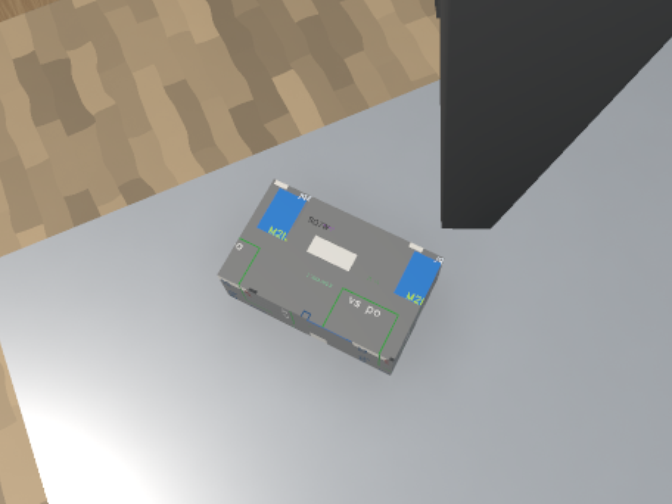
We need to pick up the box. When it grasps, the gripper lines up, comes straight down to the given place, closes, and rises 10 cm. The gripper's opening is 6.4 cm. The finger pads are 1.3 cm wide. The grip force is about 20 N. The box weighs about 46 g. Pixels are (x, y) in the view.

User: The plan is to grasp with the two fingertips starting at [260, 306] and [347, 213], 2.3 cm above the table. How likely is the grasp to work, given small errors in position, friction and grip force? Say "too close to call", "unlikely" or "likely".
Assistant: too close to call
